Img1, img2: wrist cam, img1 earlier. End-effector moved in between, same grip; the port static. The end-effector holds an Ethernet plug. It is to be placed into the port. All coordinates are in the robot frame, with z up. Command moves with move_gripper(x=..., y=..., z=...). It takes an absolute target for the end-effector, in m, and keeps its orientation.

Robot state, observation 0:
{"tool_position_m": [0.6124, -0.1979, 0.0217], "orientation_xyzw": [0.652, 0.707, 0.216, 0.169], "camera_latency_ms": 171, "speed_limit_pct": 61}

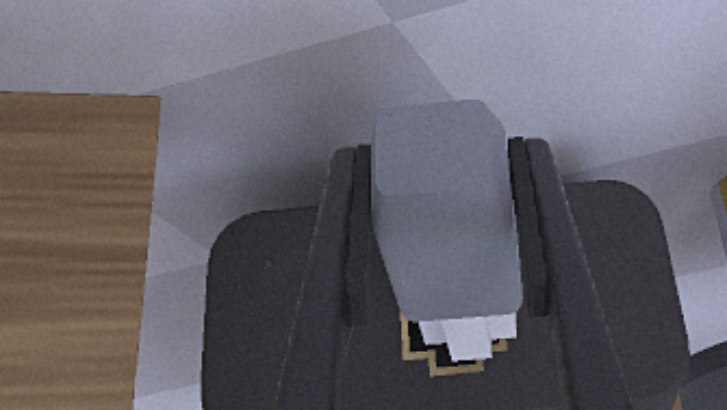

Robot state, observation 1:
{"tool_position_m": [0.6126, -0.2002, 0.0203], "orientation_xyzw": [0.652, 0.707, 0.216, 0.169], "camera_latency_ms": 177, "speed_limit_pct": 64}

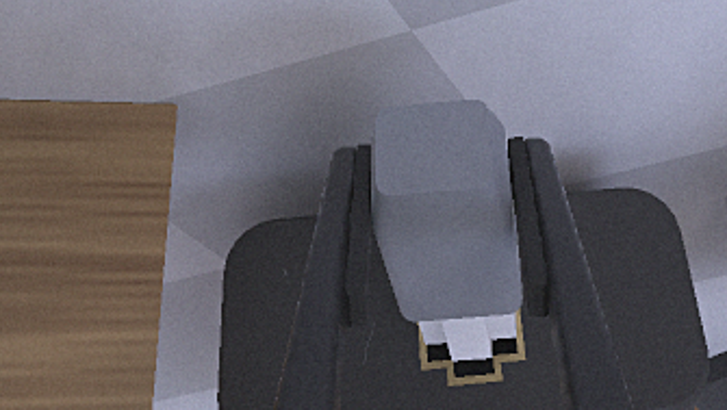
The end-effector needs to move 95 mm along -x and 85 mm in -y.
move_gripper(x=0.5176, y=-0.2852, z=0.0203)
